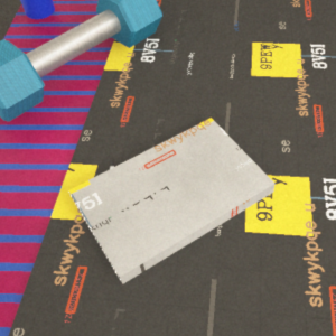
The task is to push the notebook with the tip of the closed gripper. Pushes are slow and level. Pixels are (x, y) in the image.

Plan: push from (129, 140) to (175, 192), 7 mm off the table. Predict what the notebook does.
It slides along with almost no turn.
